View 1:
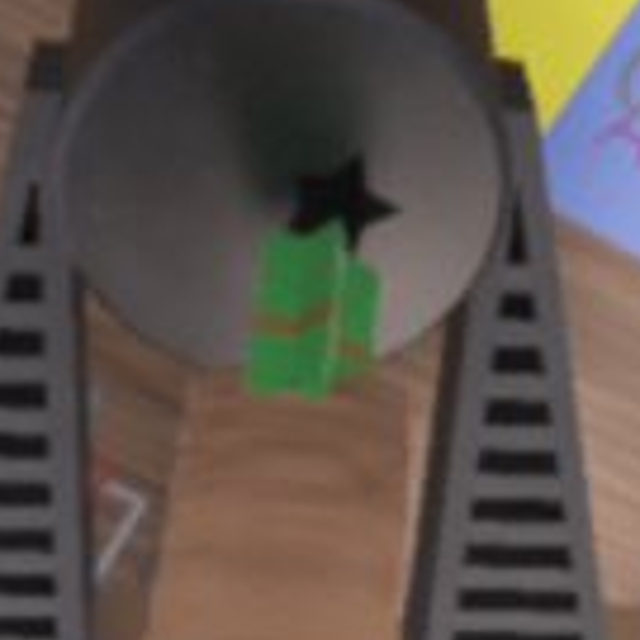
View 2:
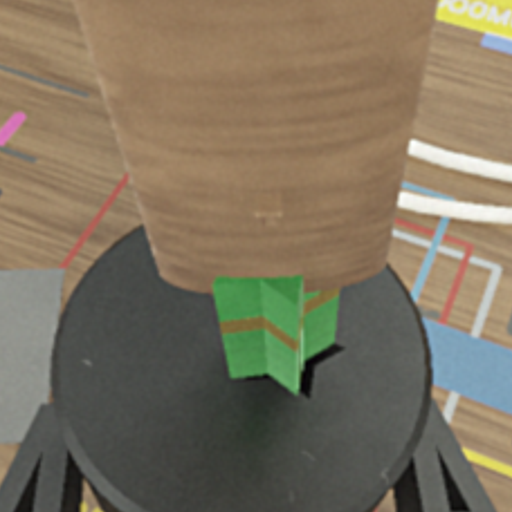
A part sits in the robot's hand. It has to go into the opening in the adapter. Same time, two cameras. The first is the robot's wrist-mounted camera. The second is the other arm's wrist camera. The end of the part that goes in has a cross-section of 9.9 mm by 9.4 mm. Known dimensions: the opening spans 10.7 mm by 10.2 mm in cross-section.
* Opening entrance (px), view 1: (336, 208)
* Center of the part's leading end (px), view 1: (316, 265)
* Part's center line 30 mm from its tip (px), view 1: (286, 531)
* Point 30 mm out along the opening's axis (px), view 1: (345, 458)
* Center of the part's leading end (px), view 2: (276, 346)
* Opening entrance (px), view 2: (289, 349)
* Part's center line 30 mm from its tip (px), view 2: (265, 145)
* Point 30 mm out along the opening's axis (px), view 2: (323, 160)
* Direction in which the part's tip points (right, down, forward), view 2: [0.05, 0.46, 0.88]
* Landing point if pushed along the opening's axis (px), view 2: (273, 367)
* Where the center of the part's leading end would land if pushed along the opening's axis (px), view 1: (315, 228)
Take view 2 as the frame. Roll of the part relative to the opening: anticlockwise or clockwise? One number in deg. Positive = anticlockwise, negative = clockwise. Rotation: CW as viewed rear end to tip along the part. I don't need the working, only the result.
-0.2
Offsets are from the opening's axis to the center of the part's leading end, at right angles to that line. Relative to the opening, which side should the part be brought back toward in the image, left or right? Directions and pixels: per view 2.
Right
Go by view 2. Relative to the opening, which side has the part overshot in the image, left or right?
Left
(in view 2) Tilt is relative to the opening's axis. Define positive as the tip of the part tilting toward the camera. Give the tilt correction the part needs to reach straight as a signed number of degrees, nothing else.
2.2
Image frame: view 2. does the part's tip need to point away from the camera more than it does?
no
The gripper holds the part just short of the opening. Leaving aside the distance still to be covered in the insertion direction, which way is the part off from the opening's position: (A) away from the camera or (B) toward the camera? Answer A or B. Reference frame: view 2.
B
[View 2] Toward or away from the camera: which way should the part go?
Away from the camera
